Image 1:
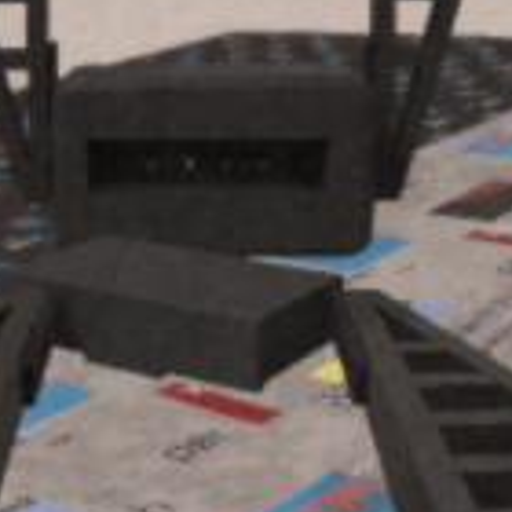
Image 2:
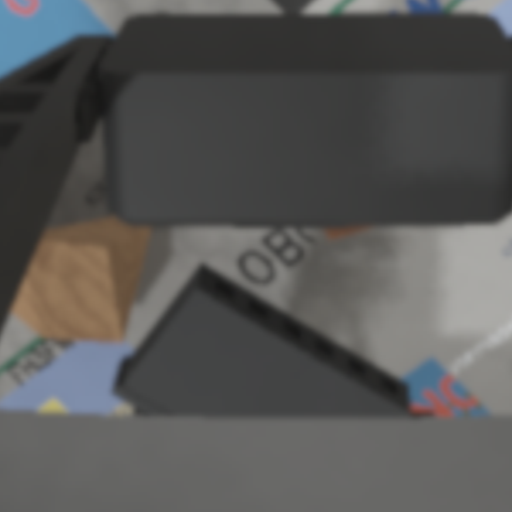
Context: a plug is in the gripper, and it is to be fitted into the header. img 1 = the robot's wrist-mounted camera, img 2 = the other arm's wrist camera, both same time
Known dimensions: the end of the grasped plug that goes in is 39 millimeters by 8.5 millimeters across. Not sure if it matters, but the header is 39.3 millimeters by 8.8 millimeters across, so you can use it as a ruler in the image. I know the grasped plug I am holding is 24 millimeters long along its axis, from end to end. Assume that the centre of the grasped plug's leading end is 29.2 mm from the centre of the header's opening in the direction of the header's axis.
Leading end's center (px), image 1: (219, 282)
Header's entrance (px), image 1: (208, 165)
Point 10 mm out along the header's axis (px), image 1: (210, 177)
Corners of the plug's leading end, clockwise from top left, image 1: (106, 234), (344, 273), (343, 335), (108, 289)
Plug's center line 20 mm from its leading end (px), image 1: (134, 321)
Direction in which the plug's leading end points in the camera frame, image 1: [0.56, -0.19, 0.81]
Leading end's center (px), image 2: (308, 338)
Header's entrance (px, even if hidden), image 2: (303, 190)
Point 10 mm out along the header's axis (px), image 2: (303, 257)
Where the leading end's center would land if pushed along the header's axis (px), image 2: (308, 160)
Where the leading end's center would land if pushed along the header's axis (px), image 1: (212, 234)

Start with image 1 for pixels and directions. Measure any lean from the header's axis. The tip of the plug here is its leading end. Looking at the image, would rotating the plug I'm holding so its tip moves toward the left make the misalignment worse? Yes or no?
No

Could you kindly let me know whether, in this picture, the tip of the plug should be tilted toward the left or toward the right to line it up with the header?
The tip should be tilted toward the left.

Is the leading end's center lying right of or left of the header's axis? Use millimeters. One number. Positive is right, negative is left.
+0.7

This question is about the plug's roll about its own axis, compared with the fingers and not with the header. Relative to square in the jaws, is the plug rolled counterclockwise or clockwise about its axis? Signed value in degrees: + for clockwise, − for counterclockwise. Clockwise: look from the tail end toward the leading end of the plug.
0

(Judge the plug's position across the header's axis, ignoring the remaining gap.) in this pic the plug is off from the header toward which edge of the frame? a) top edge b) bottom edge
b

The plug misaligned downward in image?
Yes
